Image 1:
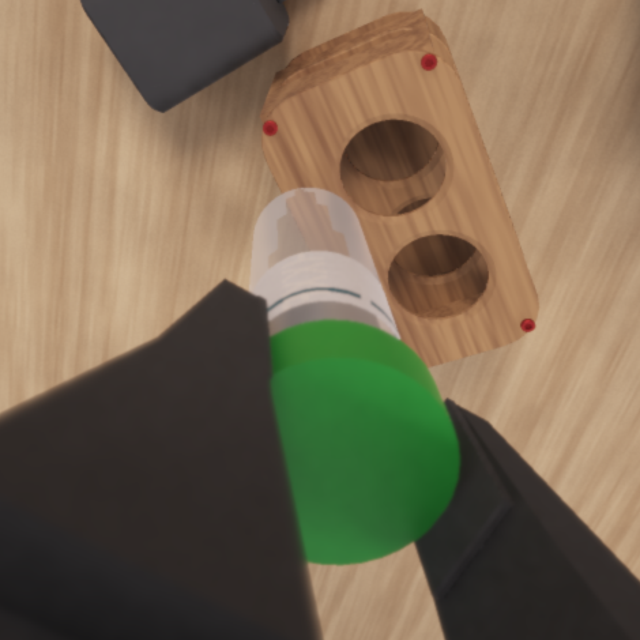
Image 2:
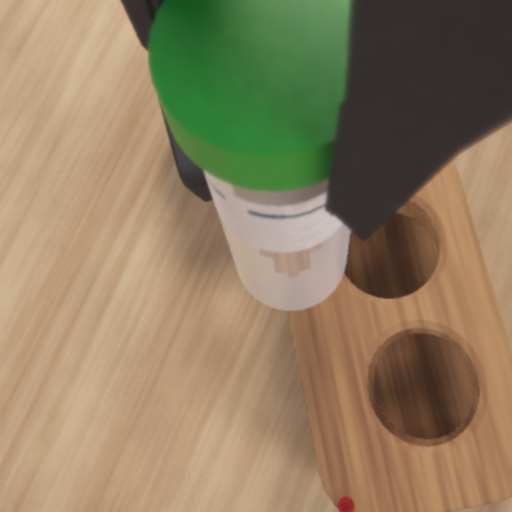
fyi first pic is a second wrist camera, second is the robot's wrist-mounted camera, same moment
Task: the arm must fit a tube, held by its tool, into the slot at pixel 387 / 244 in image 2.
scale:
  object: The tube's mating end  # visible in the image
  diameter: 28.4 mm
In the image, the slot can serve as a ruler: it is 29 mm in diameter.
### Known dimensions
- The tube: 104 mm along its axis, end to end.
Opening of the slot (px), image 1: (392, 171)
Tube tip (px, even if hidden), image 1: (307, 239)
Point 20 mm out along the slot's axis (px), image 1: (394, 201)
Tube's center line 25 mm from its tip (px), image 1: (311, 272)
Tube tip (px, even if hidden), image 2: (290, 255)
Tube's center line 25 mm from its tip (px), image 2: (287, 224)
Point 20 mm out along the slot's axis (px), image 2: (383, 232)
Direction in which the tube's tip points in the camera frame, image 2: [0.05, 0.49, 0.87]
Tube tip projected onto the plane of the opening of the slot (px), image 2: (304, 266)
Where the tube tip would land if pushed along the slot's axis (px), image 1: (312, 203)

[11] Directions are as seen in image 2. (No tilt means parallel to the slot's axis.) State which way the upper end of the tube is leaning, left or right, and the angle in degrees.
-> Right, 8 degrees

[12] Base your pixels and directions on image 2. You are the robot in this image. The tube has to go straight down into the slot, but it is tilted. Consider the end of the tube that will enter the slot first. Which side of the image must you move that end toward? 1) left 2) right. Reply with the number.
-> 2

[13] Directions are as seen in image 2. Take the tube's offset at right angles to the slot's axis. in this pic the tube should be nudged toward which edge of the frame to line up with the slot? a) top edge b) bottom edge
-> a

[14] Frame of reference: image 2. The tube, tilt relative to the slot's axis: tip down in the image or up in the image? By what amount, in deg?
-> 8° down
